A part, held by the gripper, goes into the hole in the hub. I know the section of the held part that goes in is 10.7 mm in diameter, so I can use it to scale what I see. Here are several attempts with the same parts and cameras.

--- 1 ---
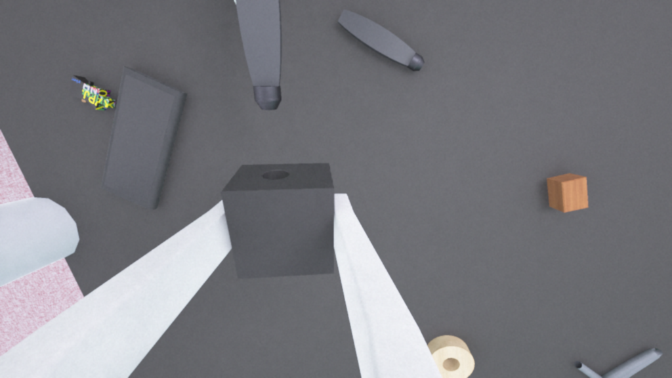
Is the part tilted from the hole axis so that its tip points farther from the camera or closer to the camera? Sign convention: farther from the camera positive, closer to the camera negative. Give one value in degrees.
0
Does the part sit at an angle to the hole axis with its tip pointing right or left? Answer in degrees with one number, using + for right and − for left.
0
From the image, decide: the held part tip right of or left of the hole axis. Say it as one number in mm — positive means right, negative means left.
0.0
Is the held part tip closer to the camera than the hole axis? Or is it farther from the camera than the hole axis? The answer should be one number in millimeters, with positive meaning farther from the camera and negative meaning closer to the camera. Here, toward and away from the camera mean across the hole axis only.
0.0
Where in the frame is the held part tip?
(269, 109)

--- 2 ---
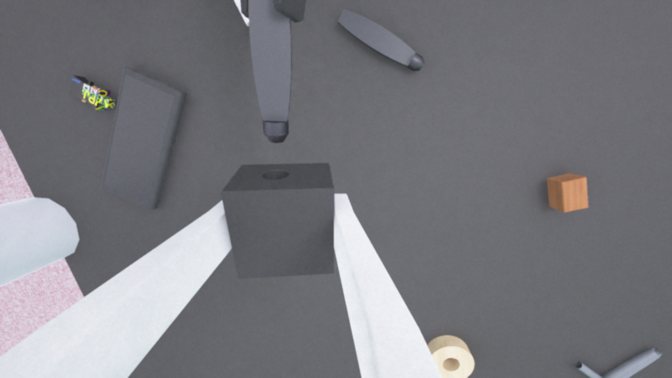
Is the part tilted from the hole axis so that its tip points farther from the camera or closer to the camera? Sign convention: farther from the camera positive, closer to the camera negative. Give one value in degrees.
2
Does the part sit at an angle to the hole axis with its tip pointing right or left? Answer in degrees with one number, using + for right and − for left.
-2
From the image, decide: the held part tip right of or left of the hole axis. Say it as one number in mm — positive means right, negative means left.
1.9
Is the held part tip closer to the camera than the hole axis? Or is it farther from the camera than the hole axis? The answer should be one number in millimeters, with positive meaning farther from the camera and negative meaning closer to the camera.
0.3
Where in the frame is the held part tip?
(276, 140)

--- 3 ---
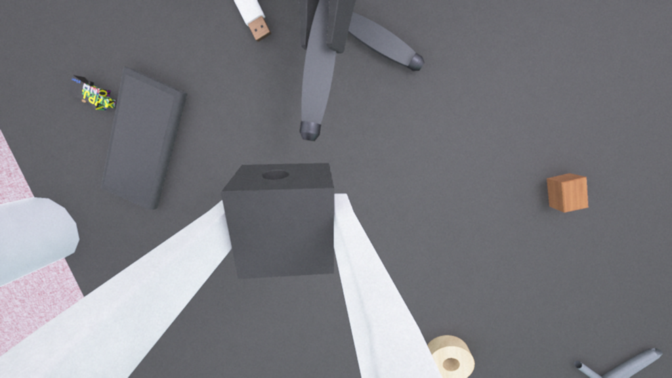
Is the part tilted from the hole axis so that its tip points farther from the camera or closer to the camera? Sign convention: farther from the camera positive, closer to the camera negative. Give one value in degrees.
-14
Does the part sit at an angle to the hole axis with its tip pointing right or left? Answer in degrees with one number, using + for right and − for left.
-11
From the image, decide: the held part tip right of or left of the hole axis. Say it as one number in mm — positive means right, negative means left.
17.1
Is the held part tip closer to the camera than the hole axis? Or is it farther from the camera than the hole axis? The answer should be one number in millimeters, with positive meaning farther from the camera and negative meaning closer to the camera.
20.2
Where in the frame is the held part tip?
(308, 140)

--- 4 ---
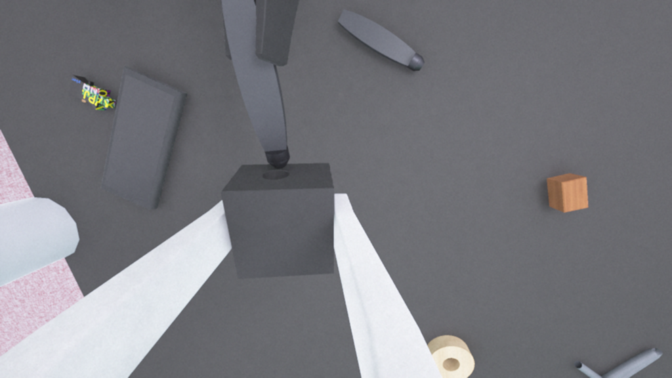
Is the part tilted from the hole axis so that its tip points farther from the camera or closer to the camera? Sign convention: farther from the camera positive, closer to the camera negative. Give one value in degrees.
13
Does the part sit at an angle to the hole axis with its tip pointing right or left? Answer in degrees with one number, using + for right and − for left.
8
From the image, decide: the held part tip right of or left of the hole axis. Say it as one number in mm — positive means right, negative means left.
2.5
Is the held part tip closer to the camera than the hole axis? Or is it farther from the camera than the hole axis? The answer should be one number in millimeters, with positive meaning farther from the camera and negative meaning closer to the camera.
5.8
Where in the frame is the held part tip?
(280, 164)

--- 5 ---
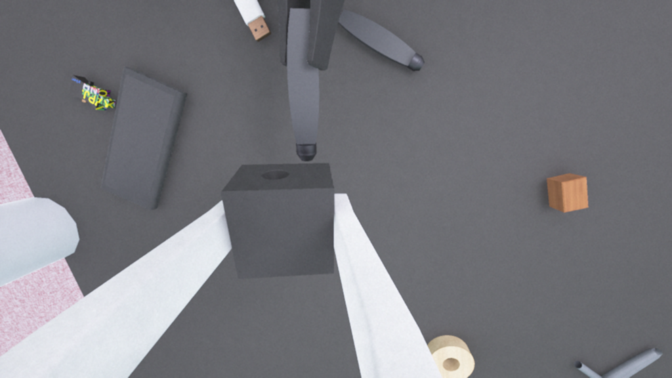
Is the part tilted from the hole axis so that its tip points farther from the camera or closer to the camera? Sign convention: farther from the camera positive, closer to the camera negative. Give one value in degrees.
0
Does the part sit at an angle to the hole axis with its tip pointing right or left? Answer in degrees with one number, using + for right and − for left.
0
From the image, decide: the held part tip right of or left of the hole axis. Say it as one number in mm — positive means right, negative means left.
15.9
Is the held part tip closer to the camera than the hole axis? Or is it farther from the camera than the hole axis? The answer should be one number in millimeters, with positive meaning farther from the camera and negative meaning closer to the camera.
19.6
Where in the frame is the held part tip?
(306, 159)
